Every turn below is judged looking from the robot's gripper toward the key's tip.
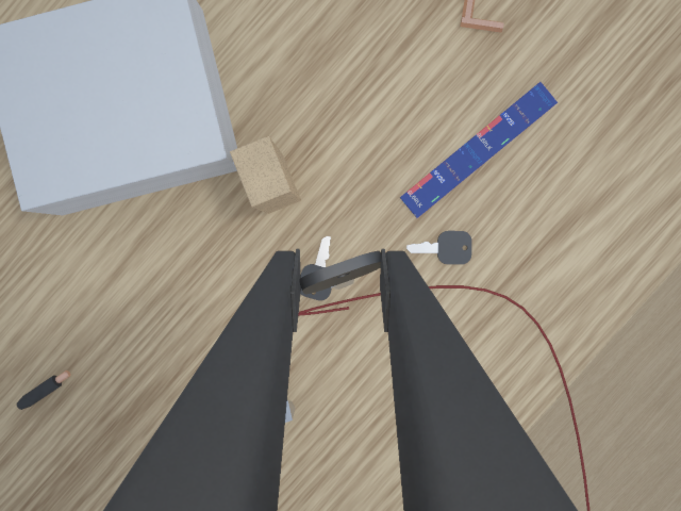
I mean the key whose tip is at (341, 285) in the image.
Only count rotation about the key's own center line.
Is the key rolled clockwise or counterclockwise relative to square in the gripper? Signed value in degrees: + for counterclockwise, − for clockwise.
20
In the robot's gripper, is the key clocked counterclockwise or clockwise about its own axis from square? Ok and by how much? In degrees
counterclockwise, 20°
